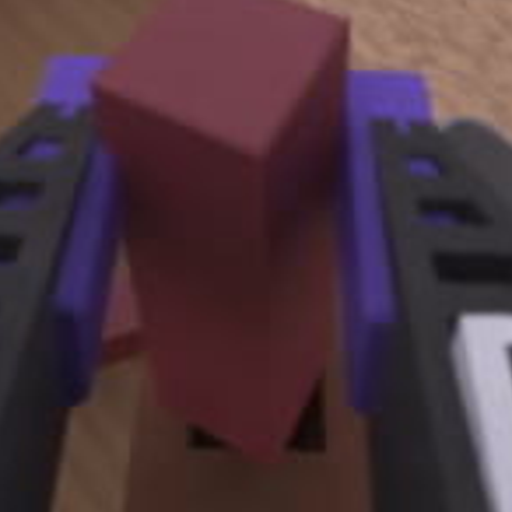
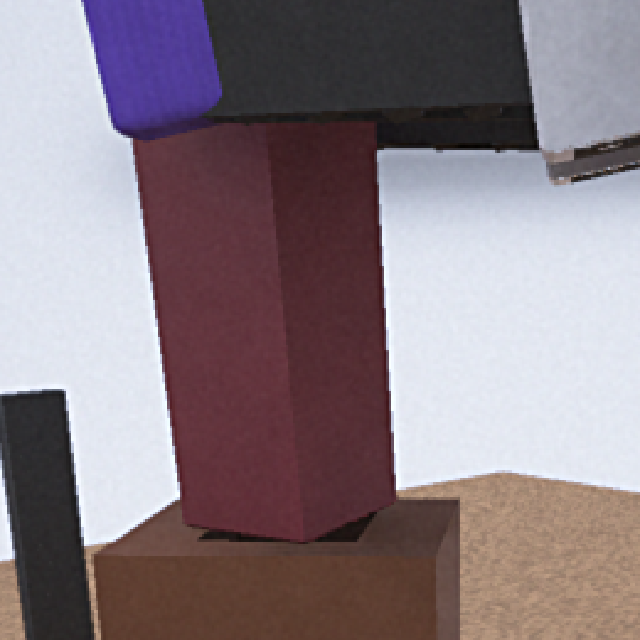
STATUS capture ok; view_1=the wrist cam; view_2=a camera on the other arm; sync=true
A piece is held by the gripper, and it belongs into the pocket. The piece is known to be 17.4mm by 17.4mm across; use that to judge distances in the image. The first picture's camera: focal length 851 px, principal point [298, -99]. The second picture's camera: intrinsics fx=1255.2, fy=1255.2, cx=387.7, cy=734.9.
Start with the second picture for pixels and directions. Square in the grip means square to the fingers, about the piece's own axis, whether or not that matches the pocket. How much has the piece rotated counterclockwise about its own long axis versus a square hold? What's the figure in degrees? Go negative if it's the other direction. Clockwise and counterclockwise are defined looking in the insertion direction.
-27
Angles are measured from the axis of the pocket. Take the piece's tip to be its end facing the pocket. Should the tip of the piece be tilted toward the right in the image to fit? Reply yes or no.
no
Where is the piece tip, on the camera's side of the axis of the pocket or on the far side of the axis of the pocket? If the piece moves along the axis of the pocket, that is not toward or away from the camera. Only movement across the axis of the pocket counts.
Camera's side
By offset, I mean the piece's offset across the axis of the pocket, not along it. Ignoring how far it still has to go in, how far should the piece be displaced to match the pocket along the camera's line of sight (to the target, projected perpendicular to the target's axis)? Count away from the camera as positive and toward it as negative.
+2 mm
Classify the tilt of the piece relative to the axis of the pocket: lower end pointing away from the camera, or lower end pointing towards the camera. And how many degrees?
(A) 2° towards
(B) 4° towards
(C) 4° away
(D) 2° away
C
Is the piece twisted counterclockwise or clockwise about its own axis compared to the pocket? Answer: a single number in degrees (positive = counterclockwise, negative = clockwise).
-27
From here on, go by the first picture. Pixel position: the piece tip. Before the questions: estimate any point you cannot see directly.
[247, 375]
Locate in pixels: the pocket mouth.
[258, 376]
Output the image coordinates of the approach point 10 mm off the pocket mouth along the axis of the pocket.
[262, 343]
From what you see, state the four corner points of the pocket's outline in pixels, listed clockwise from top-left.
[198, 309], [322, 313], [325, 452], [186, 448]
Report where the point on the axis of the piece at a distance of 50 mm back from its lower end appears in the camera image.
[231, 147]
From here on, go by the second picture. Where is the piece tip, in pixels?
[292, 515]
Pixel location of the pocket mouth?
[292, 523]
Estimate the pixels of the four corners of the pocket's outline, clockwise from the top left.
[195, 540], [235, 508], [379, 508], [357, 541]
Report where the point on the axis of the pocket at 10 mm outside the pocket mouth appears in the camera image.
[287, 436]
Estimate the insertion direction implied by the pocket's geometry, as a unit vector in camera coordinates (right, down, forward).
[0.03, 0.93, 0.36]
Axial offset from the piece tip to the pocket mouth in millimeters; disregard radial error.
1 mm
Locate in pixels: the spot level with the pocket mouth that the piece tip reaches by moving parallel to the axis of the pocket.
[292, 526]
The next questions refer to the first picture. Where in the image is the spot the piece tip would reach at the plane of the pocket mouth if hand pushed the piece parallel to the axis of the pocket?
[247, 379]
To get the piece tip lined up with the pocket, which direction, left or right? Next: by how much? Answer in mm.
Right, 2 mm
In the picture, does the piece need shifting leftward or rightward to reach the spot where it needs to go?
It needs shifting rightward.
